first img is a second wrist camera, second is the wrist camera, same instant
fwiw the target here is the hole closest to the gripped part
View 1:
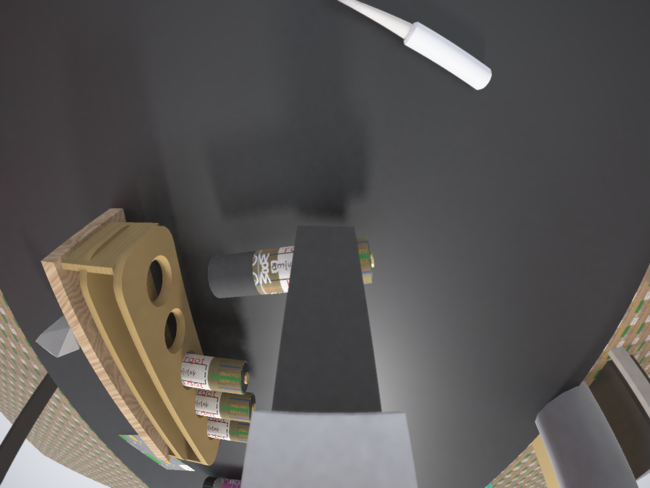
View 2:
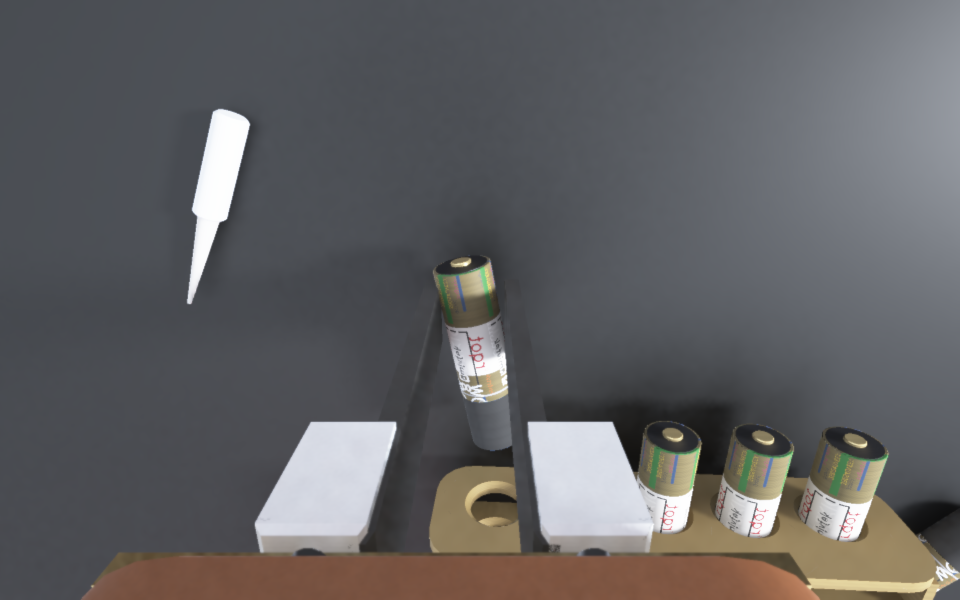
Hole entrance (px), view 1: (160, 281)
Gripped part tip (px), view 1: (217, 277)
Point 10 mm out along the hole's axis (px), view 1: (179, 282)
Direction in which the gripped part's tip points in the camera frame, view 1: [-0.99, 0.12, 0.11]
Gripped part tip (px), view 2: (497, 434)
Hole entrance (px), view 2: (496, 502)
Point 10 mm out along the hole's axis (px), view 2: (496, 481)
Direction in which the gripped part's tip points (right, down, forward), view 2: [0.18, 0.91, 0.37]
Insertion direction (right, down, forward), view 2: [0.00, 0.92, 0.38]
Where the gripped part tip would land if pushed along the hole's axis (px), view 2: (497, 489)
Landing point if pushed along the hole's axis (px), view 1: (166, 273)
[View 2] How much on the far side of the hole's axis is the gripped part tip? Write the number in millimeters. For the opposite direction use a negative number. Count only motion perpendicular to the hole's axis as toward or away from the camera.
6.8
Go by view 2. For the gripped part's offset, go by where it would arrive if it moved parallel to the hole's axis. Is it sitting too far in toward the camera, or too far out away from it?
Too far out away from it
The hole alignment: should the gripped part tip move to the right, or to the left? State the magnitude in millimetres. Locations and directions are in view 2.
0.5 mm left
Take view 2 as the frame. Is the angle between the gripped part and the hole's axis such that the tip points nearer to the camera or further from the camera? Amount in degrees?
0 deg
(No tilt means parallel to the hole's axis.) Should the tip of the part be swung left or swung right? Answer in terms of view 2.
It should be swung left.
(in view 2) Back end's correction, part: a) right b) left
a
